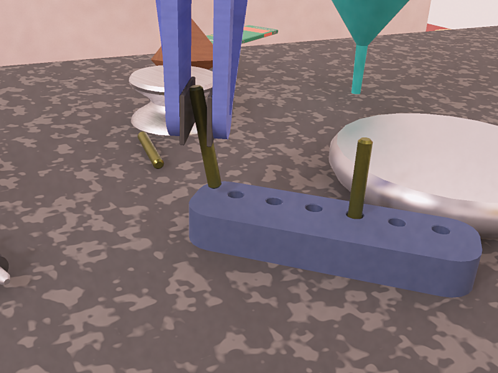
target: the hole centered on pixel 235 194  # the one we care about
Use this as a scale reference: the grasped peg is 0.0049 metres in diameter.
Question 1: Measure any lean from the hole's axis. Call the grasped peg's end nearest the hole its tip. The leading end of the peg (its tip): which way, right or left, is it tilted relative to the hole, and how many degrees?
Right, 11°

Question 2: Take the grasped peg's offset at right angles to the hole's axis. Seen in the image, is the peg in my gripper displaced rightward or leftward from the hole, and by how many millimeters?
Leftward, 7 mm
